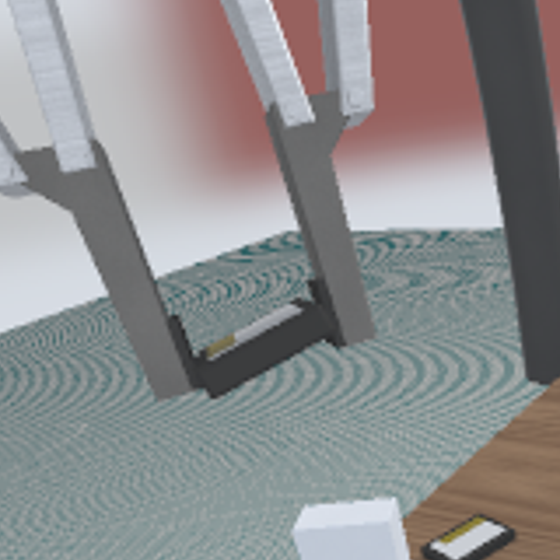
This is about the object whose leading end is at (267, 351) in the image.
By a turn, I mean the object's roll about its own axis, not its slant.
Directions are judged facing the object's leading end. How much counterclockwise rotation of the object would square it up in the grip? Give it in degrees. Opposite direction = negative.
-13
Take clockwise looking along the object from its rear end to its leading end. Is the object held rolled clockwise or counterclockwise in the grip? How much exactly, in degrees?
13° clockwise
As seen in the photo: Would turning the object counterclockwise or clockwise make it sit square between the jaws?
Clockwise
